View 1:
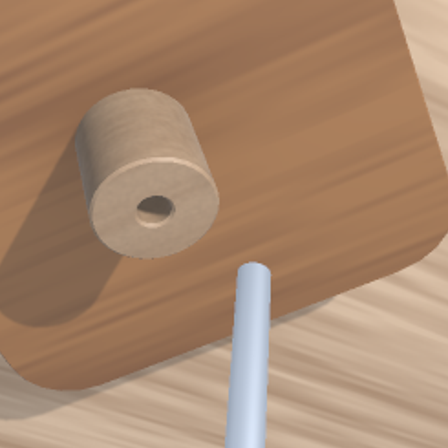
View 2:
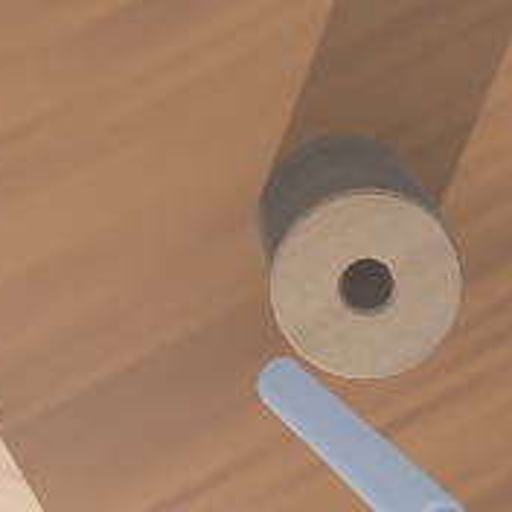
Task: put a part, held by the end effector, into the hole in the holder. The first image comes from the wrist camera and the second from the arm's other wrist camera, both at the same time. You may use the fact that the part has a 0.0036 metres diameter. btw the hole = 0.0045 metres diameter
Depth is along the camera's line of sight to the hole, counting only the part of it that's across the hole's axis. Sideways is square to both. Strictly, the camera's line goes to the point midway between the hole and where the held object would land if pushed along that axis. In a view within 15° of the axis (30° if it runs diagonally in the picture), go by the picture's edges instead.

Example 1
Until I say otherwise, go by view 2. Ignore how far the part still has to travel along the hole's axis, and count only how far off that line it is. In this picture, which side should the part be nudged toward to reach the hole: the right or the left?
It should be nudged toward the right.
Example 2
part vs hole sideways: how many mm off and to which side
8.9 mm, left
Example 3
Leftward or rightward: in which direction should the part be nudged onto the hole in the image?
Rightward
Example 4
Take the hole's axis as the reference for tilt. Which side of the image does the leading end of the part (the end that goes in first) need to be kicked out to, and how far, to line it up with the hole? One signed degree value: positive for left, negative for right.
-18.0°
